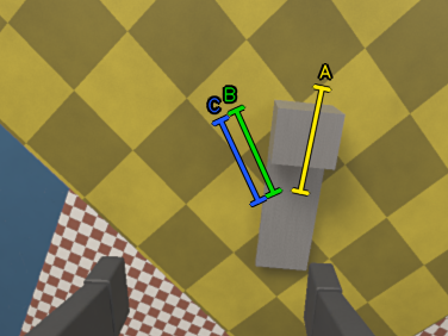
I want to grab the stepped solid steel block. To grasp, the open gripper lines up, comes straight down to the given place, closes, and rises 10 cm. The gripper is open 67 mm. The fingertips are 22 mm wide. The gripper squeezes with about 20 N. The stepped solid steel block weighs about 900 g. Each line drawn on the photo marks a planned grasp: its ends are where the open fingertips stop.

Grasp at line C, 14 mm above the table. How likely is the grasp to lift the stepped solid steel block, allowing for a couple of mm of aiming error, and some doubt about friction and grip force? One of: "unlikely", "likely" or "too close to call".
unlikely
